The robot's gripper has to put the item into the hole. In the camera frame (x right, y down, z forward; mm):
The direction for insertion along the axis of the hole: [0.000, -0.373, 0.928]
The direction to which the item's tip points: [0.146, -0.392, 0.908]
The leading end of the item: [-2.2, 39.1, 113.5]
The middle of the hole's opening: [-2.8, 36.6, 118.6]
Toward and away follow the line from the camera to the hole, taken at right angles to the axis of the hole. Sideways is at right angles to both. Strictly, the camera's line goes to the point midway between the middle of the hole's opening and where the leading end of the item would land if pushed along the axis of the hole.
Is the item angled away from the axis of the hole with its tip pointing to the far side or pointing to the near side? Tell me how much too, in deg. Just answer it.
Near side, 1.7°
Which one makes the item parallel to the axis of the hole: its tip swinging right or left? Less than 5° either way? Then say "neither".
Left
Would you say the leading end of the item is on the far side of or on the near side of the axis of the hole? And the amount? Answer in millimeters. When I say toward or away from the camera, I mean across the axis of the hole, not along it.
0 mm
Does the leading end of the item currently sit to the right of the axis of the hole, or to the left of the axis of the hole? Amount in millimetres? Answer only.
Right, 1 mm
